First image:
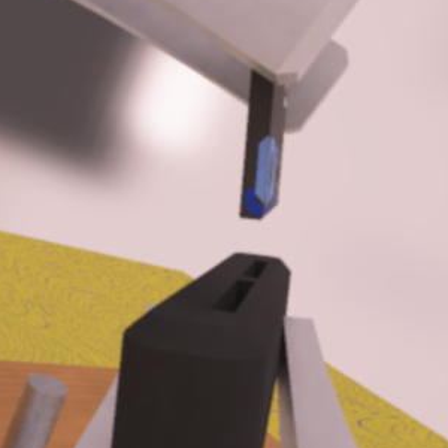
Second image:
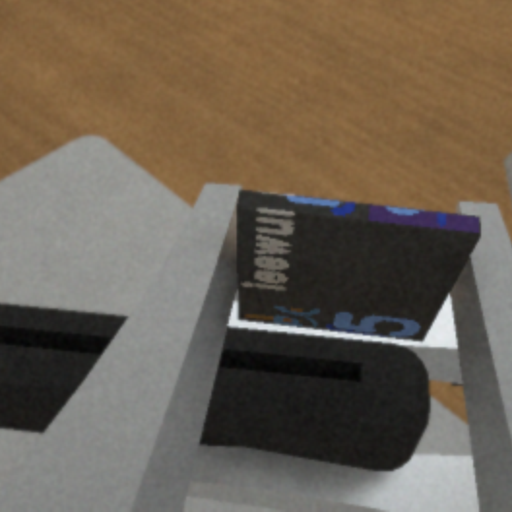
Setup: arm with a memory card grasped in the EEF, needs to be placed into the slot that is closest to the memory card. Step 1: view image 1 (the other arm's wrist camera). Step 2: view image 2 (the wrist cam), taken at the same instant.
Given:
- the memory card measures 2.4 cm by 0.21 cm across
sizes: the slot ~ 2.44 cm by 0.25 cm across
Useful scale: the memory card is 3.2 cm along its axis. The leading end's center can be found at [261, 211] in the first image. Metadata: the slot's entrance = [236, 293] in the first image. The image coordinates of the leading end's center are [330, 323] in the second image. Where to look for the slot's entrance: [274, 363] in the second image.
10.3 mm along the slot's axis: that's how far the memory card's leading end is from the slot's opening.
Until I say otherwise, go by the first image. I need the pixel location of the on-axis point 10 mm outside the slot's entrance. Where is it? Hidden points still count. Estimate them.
[245, 210]
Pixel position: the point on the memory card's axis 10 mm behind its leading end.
[269, 117]
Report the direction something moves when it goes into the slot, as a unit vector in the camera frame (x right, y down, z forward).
[-0.11, 0.99, 0.00]
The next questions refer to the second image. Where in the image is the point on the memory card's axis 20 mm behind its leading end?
[346, 260]
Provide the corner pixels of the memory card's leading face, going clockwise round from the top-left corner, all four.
[239, 304], [422, 326], [422, 342], [237, 320]
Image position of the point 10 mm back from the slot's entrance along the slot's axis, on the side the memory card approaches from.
[273, 337]
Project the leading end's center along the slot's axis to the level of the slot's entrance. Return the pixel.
[327, 350]
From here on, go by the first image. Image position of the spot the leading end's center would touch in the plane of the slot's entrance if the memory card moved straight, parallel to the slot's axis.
[251, 306]
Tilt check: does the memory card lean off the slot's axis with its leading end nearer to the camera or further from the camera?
Further
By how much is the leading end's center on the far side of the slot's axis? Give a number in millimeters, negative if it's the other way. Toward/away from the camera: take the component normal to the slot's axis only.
-7.4
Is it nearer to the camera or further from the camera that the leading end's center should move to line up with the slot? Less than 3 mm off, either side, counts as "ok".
Further
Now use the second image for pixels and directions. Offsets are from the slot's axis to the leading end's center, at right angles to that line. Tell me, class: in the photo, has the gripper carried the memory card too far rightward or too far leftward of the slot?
It has carried it too far rightward.
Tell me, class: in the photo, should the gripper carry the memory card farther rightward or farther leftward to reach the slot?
It should carry it farther leftward.
